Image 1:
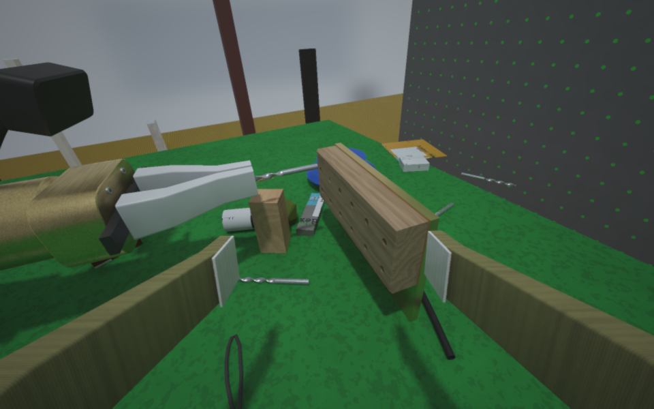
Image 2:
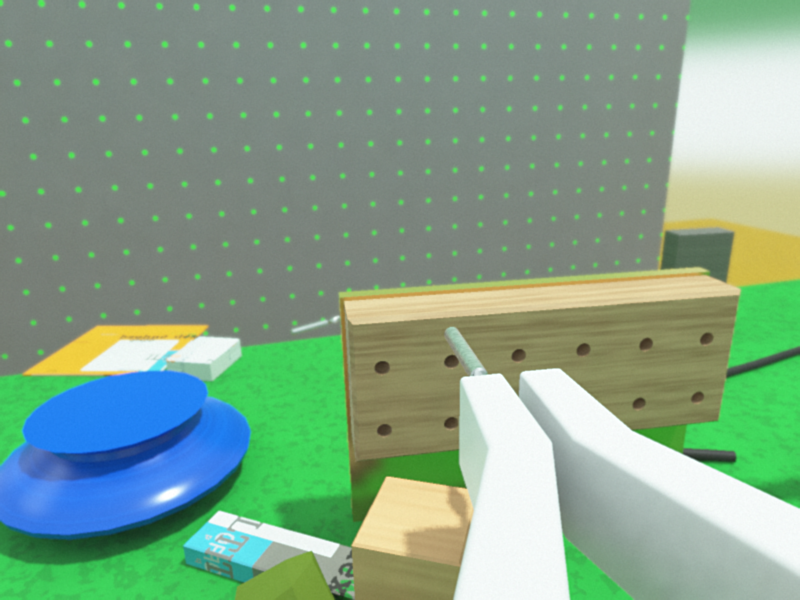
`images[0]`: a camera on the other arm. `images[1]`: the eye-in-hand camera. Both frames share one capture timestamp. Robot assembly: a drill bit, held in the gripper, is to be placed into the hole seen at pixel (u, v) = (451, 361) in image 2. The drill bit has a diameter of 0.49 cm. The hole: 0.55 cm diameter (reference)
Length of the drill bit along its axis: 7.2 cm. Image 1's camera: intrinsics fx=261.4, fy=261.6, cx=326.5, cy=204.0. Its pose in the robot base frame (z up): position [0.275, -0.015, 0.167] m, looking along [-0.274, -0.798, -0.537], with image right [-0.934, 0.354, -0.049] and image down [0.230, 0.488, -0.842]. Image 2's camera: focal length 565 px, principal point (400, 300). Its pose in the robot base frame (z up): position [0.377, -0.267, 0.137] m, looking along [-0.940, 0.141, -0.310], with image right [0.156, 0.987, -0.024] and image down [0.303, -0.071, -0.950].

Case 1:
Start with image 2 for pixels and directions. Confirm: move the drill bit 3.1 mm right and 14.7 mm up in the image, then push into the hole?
No. That move goes the wrong way. Move the drill bit 3.1 mm right and 14.7 mm down in the image. Then slide it straight in.

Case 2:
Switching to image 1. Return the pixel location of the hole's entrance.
(329, 179)

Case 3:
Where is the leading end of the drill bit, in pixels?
(317, 166)

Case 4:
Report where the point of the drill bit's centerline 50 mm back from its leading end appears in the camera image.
(262, 177)

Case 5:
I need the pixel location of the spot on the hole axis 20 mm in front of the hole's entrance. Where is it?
(309, 184)

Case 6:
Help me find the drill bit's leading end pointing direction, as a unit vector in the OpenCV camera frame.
[0.94, -0.23, 0.27]

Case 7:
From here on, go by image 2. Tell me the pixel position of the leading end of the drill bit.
(451, 333)

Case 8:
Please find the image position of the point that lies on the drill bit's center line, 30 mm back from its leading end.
(476, 372)

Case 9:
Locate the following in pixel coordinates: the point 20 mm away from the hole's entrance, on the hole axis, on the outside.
(466, 387)

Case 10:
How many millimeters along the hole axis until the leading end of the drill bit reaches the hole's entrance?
10.1 mm

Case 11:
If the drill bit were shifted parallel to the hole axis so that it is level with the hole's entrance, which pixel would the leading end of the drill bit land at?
(444, 322)

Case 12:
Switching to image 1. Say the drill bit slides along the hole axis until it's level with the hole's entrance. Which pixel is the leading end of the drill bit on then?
(327, 164)

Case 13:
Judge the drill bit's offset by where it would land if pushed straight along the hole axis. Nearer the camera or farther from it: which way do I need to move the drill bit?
Farther from it.

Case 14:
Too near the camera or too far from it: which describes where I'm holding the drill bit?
Too near the camera.

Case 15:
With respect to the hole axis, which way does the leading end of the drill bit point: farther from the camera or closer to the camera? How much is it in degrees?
0 deg
